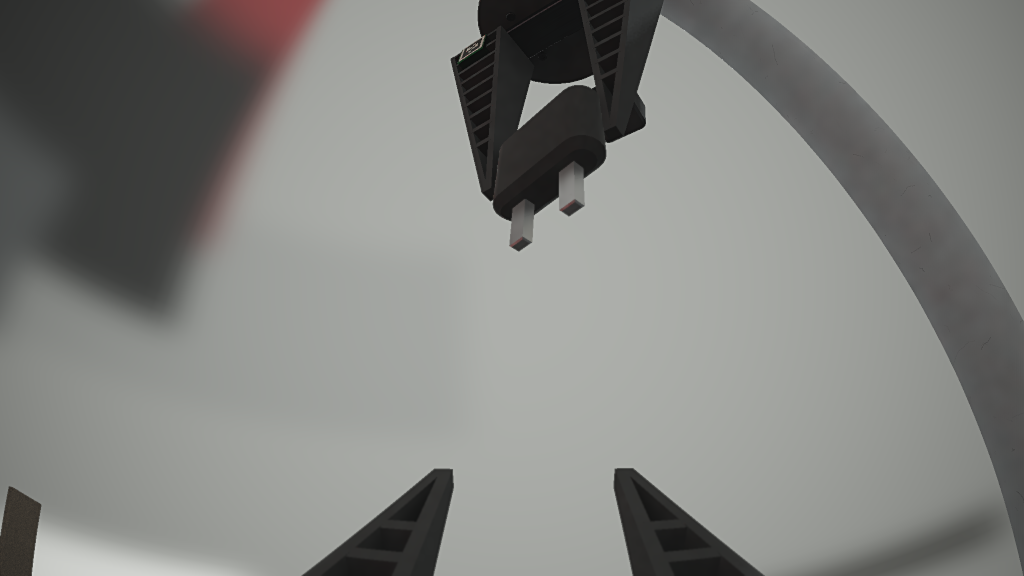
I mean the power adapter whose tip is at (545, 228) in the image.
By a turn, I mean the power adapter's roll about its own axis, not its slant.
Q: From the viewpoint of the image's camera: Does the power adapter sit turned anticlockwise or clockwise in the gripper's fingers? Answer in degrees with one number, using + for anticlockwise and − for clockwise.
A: 13

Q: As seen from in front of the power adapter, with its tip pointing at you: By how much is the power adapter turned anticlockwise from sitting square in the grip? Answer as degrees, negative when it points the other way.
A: 13
